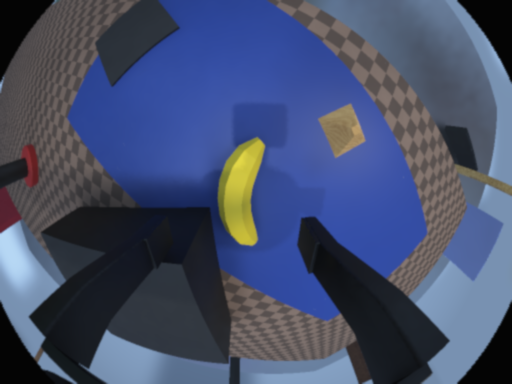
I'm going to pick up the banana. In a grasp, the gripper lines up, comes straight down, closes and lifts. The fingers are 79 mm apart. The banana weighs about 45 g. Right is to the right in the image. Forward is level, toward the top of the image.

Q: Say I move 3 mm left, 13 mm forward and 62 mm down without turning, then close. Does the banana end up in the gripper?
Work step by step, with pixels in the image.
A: Open fingertips: (192, 182) and (279, 182)
Their height above the table: 9 mm
Way in: clear.
The fingers overlap it by 17 mm from their tips.
Width at the pads: 33 mm
Once gripped, the pads press on it head-on.
Weight: about 45 g
Center of mass: (239, 198), 15 mm horizontally from the middle of where it's gripped
The pads can hold that.
Answer: Yes.

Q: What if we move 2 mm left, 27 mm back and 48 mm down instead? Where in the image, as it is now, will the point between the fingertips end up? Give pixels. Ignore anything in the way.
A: (236, 229)
